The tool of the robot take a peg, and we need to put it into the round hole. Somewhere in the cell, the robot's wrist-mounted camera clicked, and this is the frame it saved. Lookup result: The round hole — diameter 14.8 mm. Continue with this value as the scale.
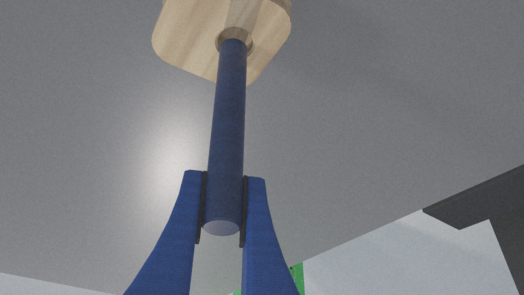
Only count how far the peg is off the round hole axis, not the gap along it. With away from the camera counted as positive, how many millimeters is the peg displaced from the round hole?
1 mm
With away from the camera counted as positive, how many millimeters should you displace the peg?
-1 mm
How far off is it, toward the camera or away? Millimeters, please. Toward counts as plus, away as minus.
-1 mm
